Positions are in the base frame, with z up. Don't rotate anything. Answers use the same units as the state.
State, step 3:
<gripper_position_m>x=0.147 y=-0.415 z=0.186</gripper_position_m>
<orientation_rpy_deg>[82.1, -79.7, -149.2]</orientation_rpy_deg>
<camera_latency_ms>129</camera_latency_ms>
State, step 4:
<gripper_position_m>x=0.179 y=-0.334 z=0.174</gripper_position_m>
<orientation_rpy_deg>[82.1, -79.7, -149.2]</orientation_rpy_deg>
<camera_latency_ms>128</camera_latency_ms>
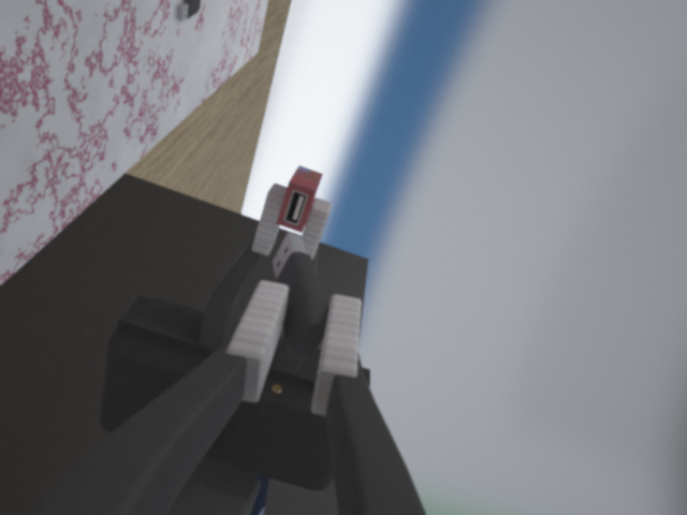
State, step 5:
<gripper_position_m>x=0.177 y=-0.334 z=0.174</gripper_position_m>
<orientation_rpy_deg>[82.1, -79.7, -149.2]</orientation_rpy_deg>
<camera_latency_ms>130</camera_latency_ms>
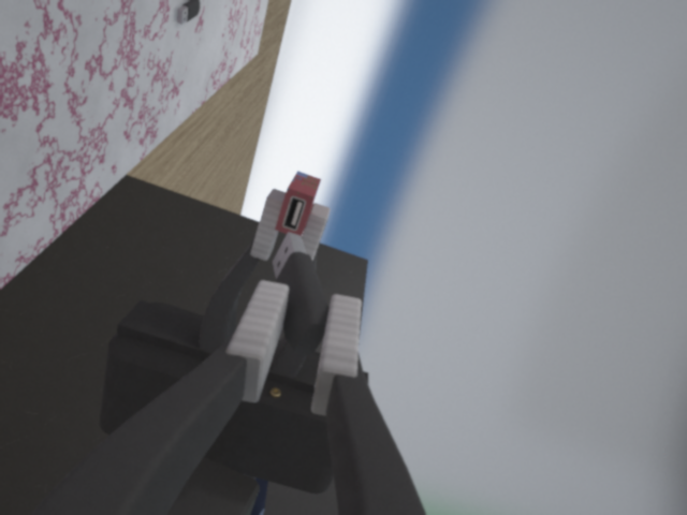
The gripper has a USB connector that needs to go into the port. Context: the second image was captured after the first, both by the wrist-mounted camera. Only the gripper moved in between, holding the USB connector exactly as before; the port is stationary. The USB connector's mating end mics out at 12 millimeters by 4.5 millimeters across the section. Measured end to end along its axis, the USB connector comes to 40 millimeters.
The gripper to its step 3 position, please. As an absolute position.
x=0.147 y=-0.415 z=0.186
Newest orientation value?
[82.1, -79.7, -149.2]
